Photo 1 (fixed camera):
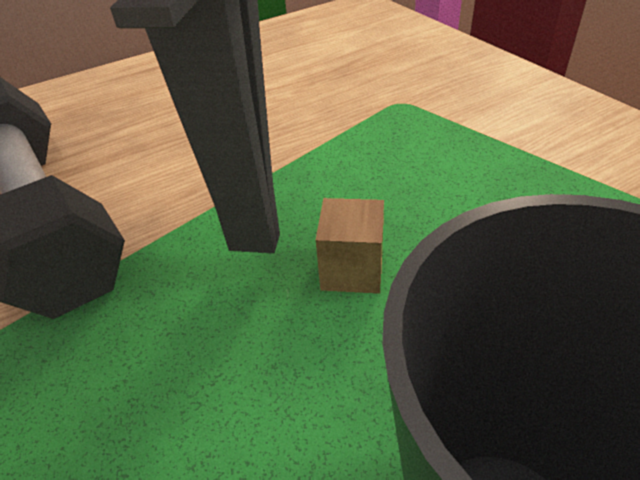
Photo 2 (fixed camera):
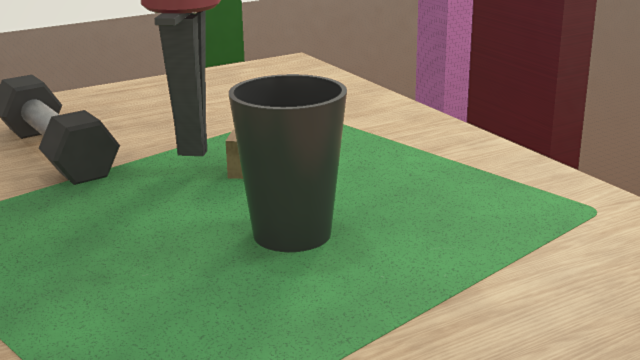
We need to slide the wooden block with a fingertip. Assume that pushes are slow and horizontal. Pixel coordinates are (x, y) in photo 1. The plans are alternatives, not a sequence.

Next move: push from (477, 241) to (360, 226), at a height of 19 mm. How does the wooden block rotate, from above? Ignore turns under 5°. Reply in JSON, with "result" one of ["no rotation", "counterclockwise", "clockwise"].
{"result": "counterclockwise"}

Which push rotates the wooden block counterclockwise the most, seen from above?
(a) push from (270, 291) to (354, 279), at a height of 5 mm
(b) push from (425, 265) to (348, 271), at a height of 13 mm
(a)

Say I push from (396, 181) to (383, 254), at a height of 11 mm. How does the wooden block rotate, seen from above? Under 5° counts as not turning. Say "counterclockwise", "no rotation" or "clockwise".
clockwise

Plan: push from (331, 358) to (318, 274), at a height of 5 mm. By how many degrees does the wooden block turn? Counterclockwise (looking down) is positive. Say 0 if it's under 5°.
-21

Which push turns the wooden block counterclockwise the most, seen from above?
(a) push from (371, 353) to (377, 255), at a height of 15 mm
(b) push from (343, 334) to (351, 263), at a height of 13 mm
(a)
